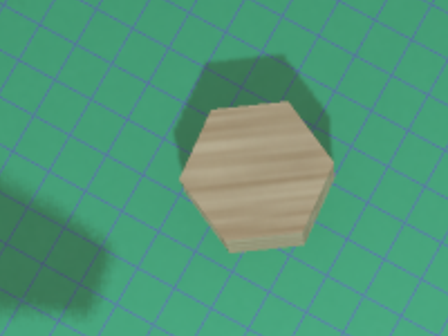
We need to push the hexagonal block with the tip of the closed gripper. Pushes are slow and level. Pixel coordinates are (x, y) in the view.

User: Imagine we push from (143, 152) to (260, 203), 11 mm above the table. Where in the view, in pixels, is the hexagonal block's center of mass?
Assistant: (258, 178)

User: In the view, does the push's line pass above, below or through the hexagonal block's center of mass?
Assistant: Below it

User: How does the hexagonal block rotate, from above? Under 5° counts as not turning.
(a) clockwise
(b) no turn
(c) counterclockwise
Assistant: c
